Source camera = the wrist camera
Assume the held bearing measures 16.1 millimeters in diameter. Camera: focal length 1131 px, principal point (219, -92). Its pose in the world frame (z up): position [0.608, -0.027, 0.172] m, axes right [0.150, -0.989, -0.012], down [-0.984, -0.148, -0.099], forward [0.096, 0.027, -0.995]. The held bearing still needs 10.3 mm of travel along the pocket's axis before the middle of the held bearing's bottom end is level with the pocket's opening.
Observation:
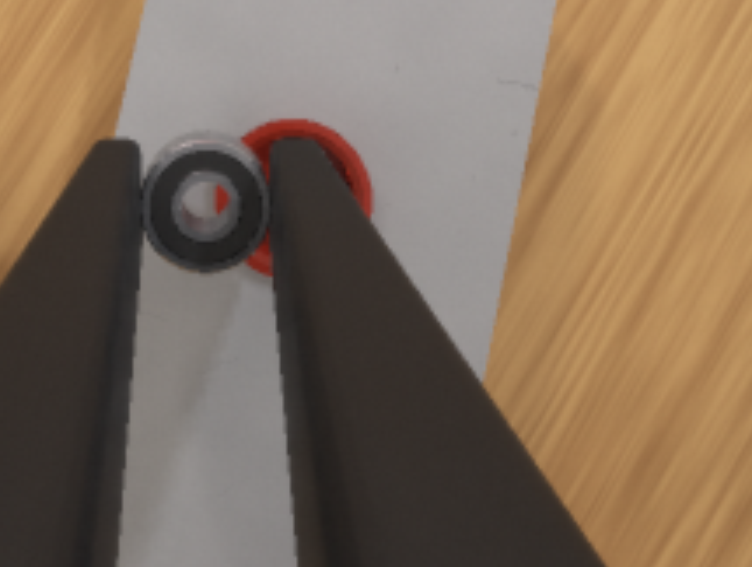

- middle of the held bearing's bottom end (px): (205, 193)
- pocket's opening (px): (293, 199)
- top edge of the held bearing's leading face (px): (205, 130)
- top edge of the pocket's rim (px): (293, 137)
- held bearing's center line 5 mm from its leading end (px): (205, 202)
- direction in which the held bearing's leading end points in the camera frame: [-0.02, 0.05, 1.00]
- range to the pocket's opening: 16.0 cm
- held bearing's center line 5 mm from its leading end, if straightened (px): (204, 199)
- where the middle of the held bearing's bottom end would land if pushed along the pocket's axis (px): (207, 182)

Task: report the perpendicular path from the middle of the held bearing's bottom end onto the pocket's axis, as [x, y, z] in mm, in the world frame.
[-0.5, -12.1, 0.0]

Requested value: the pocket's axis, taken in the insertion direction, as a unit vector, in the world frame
[0.00, 0.00, -1.00]

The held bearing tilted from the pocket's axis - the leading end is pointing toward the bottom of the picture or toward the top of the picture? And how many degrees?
up, 3.1°

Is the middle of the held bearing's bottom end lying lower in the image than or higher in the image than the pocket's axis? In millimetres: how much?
higher, 2.3 mm

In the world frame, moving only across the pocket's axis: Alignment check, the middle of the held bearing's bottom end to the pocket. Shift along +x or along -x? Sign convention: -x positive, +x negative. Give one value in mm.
0.5
